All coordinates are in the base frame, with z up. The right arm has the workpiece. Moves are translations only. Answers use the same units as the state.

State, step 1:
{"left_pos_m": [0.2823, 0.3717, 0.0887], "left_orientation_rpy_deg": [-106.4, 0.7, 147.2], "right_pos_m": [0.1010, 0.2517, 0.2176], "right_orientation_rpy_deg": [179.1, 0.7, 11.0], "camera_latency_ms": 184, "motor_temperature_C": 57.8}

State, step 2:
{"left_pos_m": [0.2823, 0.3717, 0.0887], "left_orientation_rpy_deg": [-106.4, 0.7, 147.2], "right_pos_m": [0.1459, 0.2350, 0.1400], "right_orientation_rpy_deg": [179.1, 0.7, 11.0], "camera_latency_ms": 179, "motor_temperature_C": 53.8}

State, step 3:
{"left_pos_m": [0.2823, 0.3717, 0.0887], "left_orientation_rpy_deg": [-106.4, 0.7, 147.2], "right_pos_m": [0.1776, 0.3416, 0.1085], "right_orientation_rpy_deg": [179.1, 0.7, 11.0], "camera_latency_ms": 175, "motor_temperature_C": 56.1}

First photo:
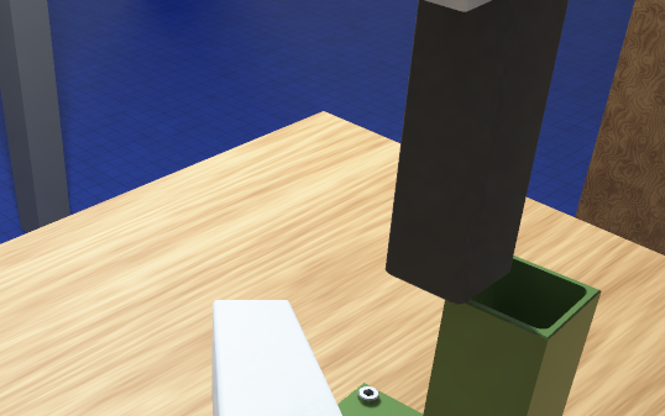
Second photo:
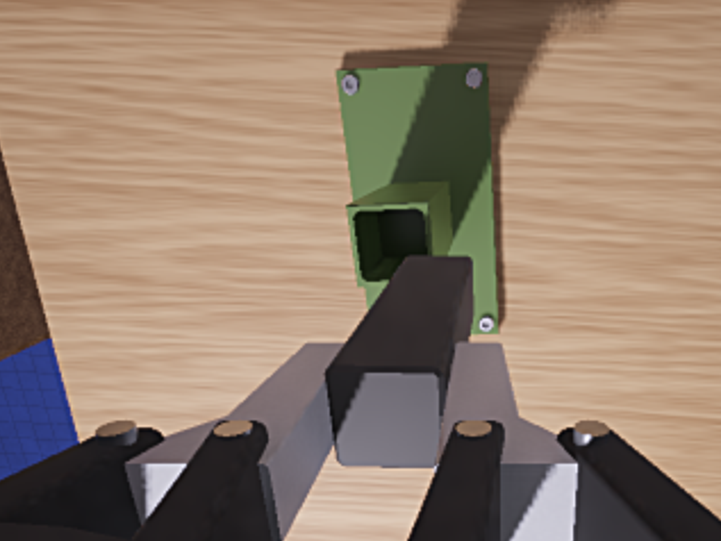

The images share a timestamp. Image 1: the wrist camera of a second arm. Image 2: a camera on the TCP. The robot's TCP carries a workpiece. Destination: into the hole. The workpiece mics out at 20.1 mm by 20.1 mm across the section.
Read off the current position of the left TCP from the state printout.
[0.2823, 0.3717, 0.0887]
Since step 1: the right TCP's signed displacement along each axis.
[0.0766, 0.0899, -0.1091]
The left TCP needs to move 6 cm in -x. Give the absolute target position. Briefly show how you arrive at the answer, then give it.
Now at [0.2823, 0.3717, 0.0887]
Move by [-0.0600, 0.0000, 0.0000]
x: 0.2823 - 0.0600 = 0.2223
y: 0.3717 + 0.0000 = 0.3717
z: 0.0887 + 0.0000 = 0.0887
=> [0.2223, 0.3717, 0.0887]
